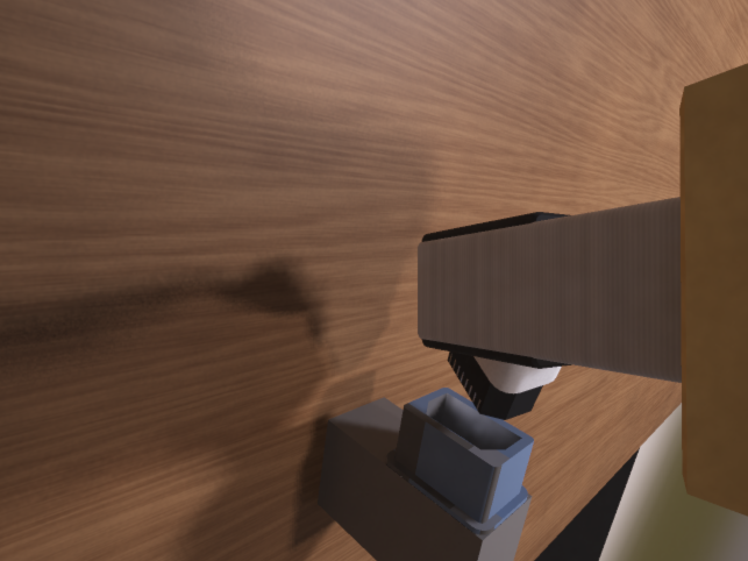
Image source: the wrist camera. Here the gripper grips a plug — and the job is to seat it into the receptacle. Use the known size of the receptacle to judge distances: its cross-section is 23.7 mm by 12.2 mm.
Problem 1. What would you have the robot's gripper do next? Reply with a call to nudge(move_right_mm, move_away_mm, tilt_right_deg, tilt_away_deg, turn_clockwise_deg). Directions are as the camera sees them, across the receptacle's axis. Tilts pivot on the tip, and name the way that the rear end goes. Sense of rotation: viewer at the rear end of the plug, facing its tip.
nudge(-1.5, -2.9, -4, 22, -20)

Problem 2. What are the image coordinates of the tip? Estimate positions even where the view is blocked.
(484, 380)

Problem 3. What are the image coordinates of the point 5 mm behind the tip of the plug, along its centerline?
(488, 366)

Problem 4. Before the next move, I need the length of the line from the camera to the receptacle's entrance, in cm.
12.3 cm

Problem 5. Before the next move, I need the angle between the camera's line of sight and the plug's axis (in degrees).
41°

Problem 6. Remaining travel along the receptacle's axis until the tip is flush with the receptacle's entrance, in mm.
10.5 mm

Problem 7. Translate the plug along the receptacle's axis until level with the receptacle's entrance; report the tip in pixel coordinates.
(475, 417)

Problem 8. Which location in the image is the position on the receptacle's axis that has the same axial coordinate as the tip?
(476, 384)
